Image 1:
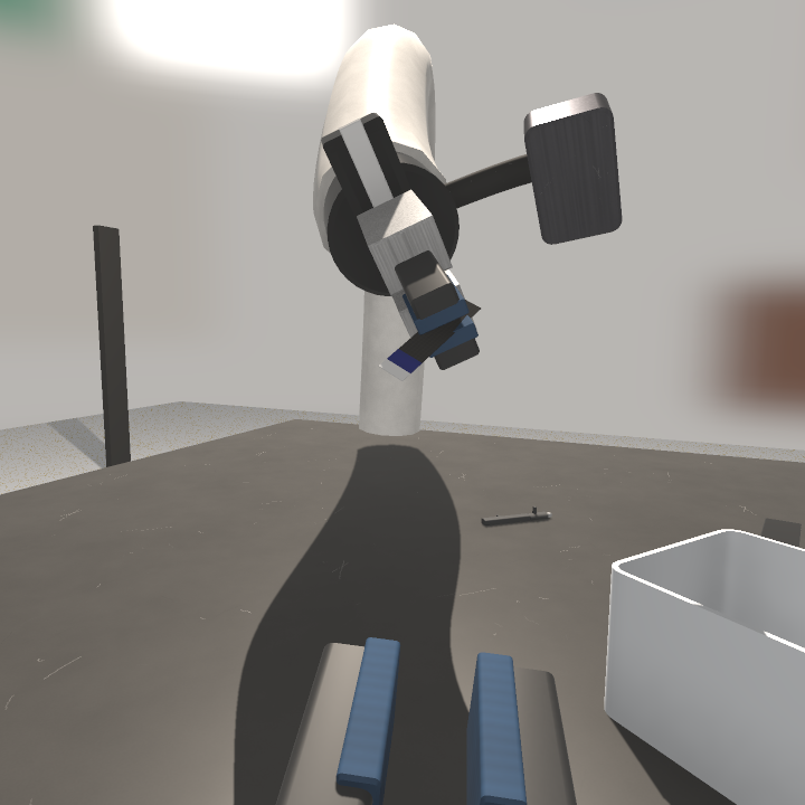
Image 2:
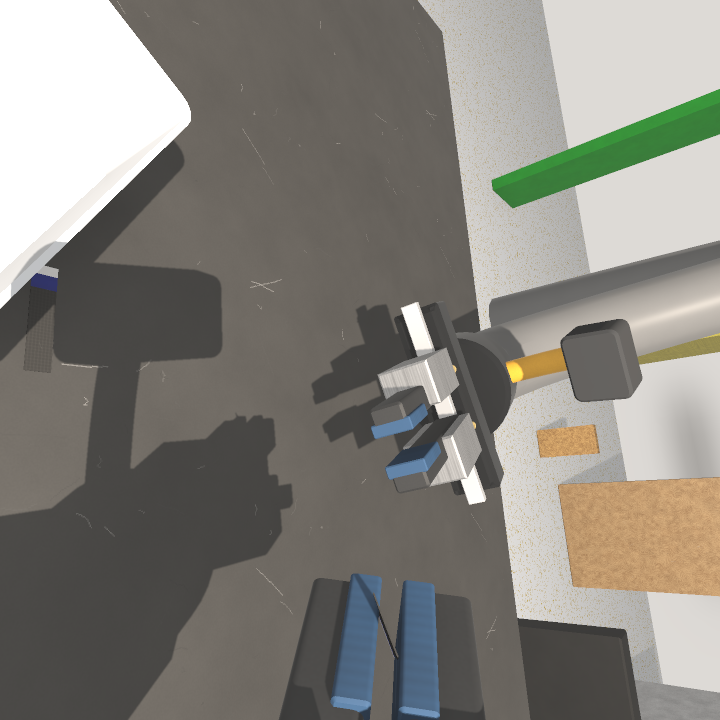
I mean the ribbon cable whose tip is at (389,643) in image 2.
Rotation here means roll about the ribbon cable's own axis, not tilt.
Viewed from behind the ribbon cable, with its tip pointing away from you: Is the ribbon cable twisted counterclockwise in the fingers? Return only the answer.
yes

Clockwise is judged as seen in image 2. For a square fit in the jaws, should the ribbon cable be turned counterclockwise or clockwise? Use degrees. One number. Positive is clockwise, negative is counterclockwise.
29

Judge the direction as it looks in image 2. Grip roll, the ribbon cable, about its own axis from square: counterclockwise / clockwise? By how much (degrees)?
29 deg counterclockwise

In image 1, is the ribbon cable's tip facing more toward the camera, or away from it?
toward
